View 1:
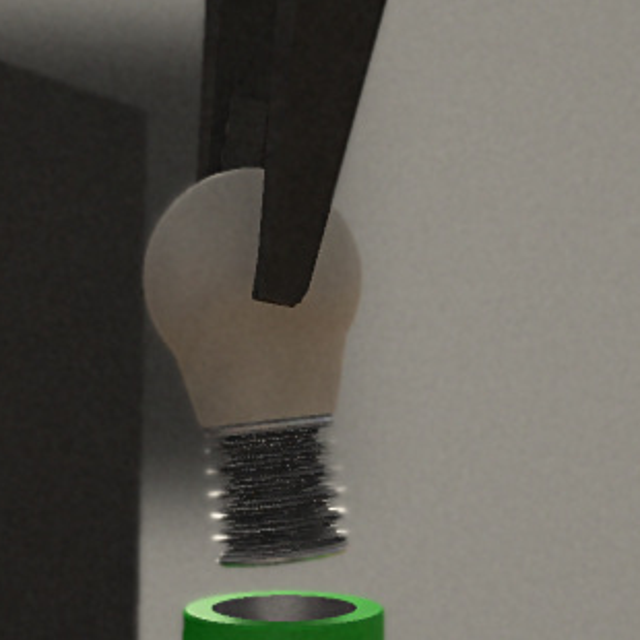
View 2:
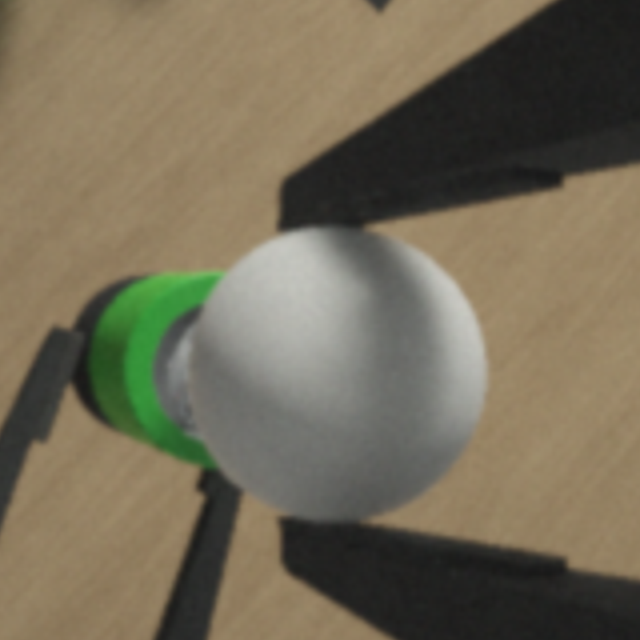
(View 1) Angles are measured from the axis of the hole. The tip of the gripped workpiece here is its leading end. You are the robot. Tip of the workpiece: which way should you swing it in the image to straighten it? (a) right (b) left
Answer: b
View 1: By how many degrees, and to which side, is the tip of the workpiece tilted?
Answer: 6.7° to the right
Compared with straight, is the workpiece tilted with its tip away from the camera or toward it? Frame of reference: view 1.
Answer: It's tilted with its tip toward the camera.
